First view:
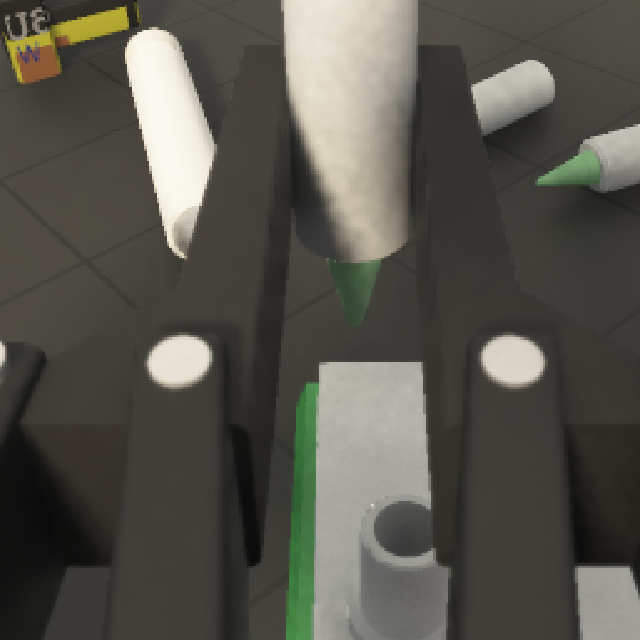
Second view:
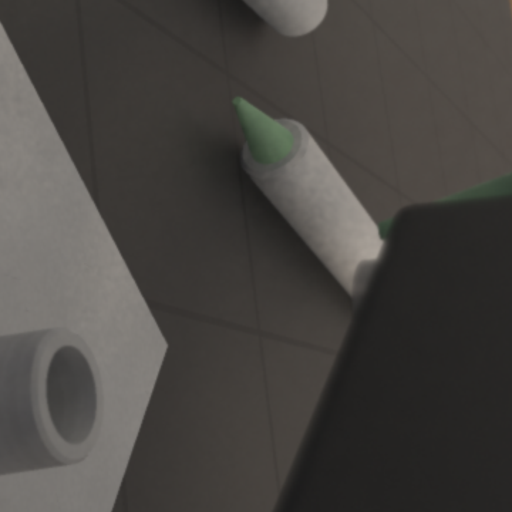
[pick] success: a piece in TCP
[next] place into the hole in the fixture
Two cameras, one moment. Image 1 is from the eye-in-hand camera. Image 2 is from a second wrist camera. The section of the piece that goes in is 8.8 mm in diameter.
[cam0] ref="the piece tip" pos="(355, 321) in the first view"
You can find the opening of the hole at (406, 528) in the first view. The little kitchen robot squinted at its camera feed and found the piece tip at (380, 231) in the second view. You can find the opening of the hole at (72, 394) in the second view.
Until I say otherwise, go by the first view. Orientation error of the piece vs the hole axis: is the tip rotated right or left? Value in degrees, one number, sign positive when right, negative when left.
0

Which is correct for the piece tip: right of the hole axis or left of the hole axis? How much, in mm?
left, 7.4 mm

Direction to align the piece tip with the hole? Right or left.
right

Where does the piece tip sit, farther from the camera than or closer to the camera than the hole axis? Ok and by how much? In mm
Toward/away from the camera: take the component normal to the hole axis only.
farther, 8.3 mm

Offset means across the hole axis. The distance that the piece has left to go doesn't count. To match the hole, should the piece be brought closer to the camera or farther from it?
Closer

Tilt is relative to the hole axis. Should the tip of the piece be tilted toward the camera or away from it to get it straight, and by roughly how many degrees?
Toward the camera, 2°

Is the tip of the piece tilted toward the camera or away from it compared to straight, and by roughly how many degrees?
Away from the camera, 2°
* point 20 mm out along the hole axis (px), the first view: (410, 425)
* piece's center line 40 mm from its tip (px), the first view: (351, 50)
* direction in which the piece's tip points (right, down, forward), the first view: [0.01, 0.83, 0.55]
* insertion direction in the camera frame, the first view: [0.00, 0.85, 0.52]
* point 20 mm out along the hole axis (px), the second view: (284, 362)
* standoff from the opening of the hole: 30.1 mm
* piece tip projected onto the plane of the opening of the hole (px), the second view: (68, 278)
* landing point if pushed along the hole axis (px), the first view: (355, 479)

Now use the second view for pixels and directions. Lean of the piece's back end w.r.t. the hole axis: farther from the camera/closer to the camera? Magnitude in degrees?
closer, 2°
